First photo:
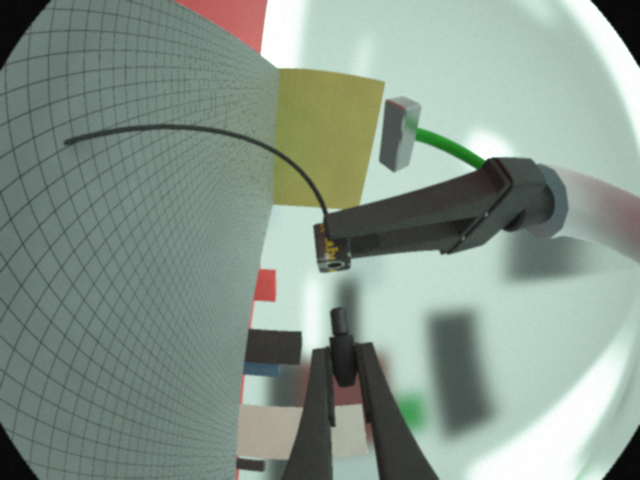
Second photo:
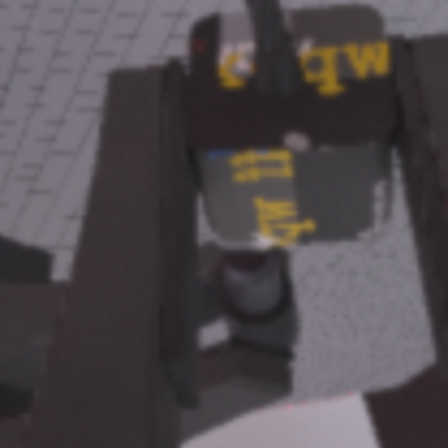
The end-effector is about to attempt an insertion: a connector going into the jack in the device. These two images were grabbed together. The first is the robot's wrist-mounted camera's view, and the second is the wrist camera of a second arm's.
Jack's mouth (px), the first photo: [334, 265]
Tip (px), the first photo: [337, 308]
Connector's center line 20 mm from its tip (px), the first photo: [342, 347]
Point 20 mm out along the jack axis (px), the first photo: [339, 299]
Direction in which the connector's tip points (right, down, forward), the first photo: [-0.10, -0.90, 0.43]
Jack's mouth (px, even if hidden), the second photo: [291, 179]
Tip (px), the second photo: [247, 256]
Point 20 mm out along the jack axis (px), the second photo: [300, 246]
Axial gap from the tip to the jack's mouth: 25.9 mm
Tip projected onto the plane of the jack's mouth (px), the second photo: [228, 172]
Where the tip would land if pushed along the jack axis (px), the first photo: [331, 260]
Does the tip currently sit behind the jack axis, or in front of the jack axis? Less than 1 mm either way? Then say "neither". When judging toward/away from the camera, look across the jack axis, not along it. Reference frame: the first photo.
In front
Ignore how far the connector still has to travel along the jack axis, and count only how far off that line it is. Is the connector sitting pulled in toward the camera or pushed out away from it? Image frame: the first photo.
Pulled in toward the camera, 7.8 mm.
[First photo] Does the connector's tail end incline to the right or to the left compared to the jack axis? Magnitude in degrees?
0°
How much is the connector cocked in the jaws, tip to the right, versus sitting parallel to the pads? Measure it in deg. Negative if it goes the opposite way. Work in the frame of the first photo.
-1
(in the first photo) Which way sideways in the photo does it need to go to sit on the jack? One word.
right
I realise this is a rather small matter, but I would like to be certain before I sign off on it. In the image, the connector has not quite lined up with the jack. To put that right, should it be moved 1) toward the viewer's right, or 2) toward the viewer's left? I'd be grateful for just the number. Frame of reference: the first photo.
1
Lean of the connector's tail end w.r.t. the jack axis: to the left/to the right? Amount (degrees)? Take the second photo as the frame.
0°
